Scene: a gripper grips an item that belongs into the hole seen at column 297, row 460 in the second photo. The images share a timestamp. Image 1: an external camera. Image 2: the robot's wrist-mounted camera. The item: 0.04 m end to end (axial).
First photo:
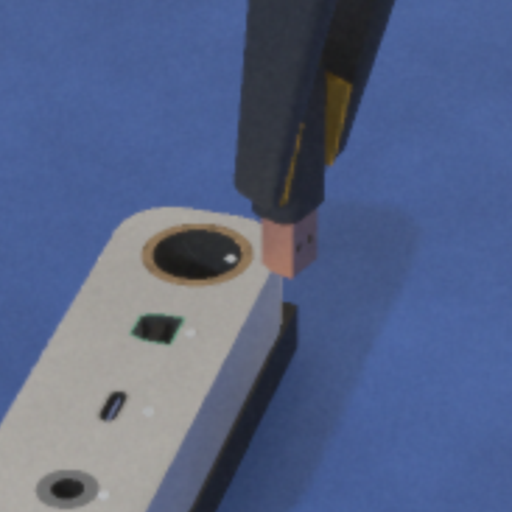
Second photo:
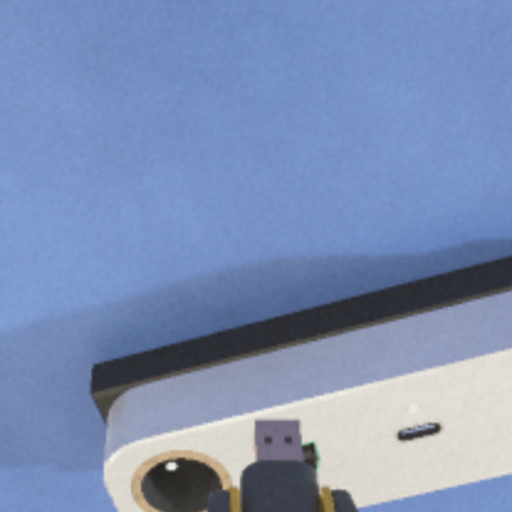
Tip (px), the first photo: (287, 263)
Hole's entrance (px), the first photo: (156, 328)
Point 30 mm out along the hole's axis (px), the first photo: (151, 188)
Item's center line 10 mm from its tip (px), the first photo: (287, 215)
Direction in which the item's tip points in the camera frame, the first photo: [0.00, 0.75, 0.66]
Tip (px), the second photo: (276, 433)
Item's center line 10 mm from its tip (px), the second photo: (278, 472)
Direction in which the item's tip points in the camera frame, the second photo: [0.01, -0.67, 0.74]
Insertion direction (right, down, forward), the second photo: [-0.02, -0.67, 0.74]
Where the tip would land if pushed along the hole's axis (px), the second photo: (270, 365)
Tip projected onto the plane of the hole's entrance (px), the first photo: (287, 353)
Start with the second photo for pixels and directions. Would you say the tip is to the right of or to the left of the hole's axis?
Left
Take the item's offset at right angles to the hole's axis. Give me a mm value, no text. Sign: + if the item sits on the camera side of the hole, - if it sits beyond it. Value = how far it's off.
25.3
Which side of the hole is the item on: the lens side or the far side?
the lens side
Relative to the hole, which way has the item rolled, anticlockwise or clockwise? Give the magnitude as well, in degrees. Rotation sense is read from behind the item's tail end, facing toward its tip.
18 deg clockwise
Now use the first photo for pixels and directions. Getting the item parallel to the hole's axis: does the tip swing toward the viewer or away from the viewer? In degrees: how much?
1 deg away
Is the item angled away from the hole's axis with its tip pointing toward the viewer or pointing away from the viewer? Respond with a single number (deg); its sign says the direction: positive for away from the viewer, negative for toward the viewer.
-1
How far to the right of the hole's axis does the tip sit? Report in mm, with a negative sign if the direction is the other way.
23.9
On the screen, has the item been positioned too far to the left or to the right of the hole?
It has been positioned too far to the right.
